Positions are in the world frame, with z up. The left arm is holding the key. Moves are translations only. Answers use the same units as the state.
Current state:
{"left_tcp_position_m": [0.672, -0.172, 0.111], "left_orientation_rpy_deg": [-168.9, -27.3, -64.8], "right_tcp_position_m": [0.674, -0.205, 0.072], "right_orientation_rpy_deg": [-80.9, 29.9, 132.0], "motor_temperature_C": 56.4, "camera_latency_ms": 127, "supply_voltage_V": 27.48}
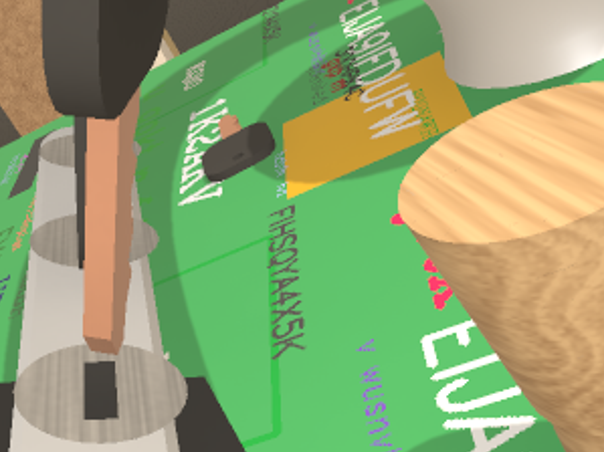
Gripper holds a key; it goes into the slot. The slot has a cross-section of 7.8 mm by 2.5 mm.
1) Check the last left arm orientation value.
[-168.9, -27.3, -64.8]
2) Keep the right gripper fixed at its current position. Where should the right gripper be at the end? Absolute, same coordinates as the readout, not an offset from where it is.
[0.674, -0.205, 0.072]
